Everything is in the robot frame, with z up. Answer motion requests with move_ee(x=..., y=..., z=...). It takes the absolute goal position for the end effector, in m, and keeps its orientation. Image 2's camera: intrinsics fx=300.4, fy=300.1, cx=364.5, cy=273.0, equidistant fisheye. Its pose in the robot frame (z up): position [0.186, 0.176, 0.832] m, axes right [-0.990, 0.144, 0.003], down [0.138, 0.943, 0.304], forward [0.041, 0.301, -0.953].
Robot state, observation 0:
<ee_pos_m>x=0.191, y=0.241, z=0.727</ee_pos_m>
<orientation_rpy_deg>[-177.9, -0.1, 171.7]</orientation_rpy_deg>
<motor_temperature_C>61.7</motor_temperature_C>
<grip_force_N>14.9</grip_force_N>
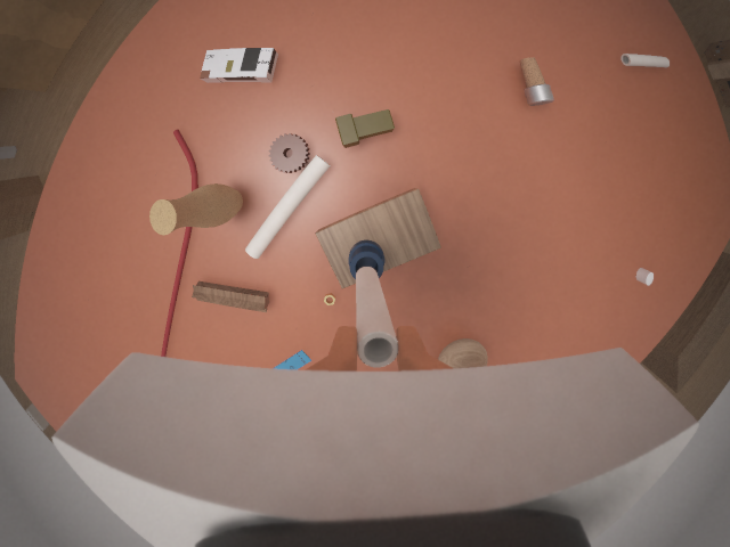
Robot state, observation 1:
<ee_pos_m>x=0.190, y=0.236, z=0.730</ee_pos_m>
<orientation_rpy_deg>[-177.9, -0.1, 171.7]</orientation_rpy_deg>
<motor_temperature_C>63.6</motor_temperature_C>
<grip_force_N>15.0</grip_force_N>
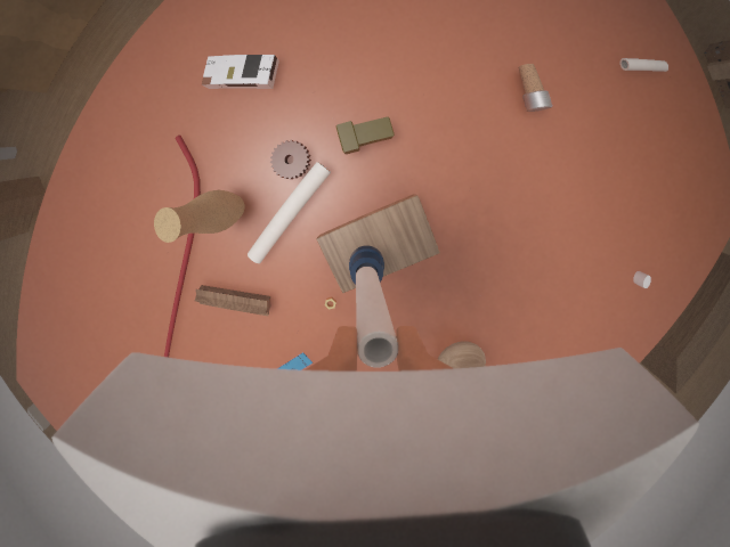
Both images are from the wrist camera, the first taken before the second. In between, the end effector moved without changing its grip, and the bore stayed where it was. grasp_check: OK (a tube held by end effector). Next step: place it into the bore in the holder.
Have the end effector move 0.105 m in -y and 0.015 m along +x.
move_ee(x=0.205, y=0.131, z=0.730)

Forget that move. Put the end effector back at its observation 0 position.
move_ee(x=0.191, y=0.241, z=0.727)
